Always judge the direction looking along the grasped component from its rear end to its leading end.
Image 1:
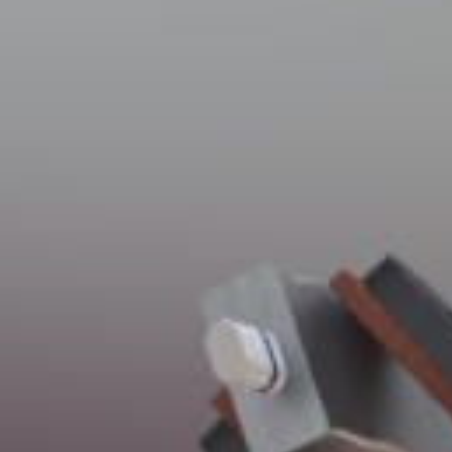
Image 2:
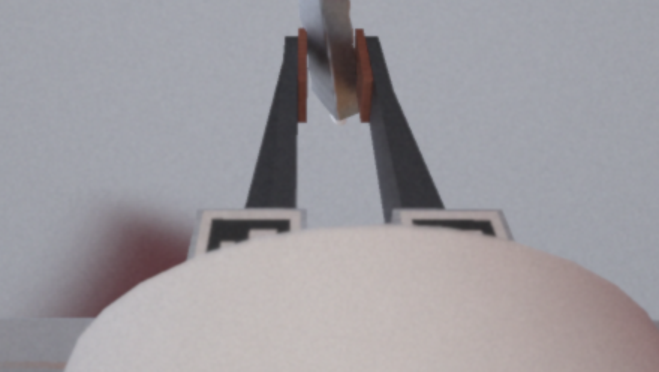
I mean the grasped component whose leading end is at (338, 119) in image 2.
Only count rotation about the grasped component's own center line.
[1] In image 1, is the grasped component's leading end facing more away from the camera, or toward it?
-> toward
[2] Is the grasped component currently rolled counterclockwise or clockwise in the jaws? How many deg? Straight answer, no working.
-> counterclockwise, 23.7 degrees
